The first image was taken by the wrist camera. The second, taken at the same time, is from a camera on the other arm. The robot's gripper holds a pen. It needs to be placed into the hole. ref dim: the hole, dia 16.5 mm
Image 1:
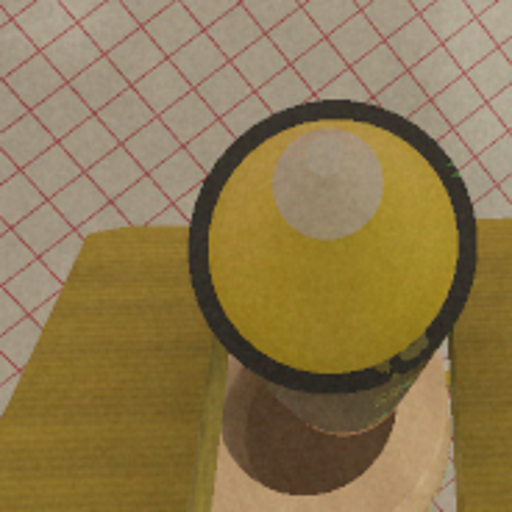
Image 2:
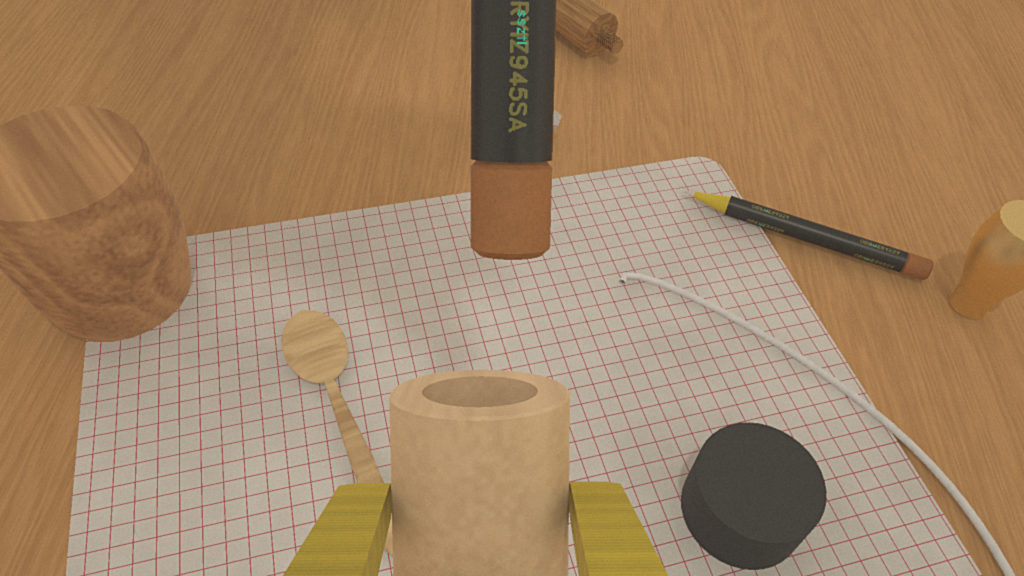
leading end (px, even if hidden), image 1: (344, 366)
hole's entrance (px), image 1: (307, 400)
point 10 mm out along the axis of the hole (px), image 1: (299, 387)
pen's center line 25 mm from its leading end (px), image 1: (342, 351)
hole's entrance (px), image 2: (480, 390)
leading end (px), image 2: (510, 253)
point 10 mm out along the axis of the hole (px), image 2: (479, 321)
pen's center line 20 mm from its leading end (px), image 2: (512, 104)
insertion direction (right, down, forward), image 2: [0.00, 0.99, 0.14]
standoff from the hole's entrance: 1.97 cm
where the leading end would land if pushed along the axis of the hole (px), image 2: (510, 393)
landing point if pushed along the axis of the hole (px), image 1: (356, 394)
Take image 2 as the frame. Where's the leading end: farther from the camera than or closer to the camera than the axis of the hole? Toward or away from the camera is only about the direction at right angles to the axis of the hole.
closer
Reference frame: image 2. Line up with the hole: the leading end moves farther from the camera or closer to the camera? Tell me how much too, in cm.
0.14 cm farther
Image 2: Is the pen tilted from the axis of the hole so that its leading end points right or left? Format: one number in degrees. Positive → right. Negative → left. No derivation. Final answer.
-1
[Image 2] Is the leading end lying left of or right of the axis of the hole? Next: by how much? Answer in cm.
0.43 cm right
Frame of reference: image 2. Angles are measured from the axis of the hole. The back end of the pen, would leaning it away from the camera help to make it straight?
Yes
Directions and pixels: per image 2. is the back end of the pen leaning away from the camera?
no
